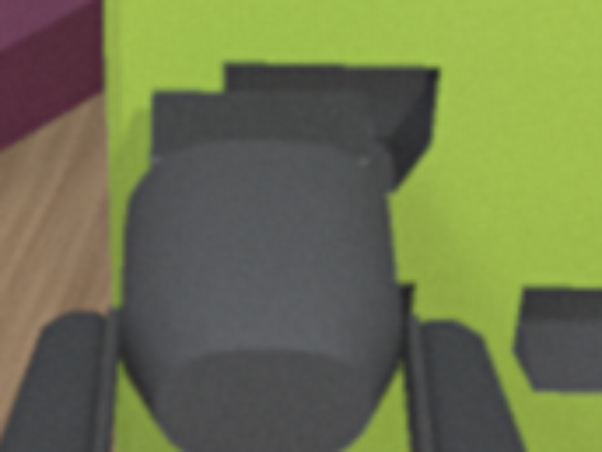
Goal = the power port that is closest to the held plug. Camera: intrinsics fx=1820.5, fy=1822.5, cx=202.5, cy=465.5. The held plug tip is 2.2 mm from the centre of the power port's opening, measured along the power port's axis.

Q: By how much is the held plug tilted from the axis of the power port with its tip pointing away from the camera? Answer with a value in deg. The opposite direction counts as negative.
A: -5
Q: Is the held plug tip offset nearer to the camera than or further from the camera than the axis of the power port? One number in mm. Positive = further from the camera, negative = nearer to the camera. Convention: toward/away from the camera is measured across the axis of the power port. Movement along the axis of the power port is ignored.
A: 0.0
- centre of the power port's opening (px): [327, 129]
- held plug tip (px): [255, 147]
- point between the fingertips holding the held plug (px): [261, 336]
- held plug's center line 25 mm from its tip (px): [261, 366]
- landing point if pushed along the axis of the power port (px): [255, 132]
